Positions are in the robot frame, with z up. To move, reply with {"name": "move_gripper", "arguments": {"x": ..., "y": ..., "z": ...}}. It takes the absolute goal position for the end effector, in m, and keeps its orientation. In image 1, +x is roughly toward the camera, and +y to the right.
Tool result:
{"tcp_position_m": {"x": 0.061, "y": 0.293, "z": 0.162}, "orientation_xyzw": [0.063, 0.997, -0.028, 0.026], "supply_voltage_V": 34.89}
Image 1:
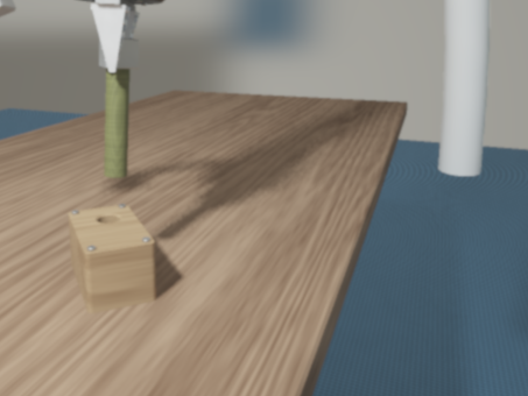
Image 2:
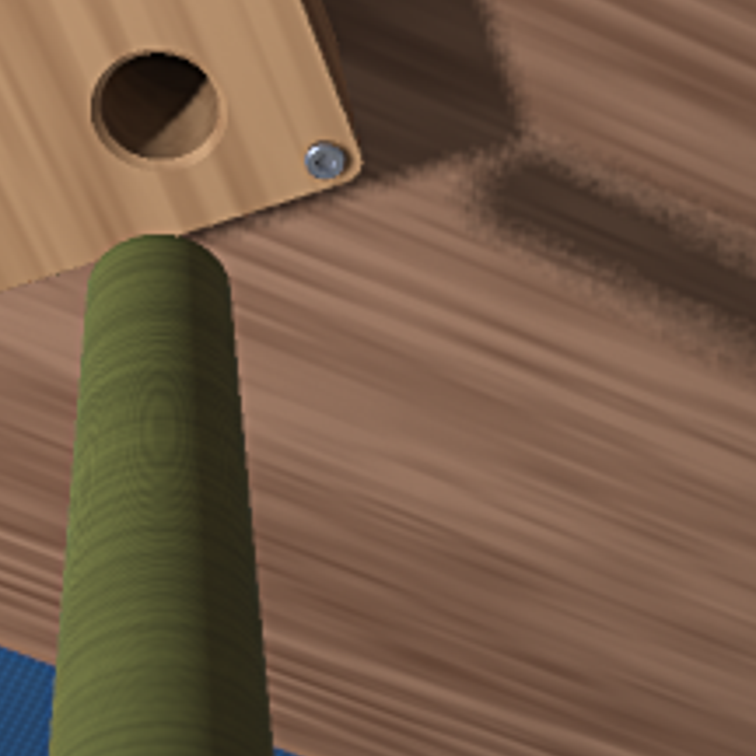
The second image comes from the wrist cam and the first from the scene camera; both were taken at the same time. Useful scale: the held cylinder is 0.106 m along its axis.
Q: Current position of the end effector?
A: {"x": 0.061, "y": 0.293, "z": 0.162}
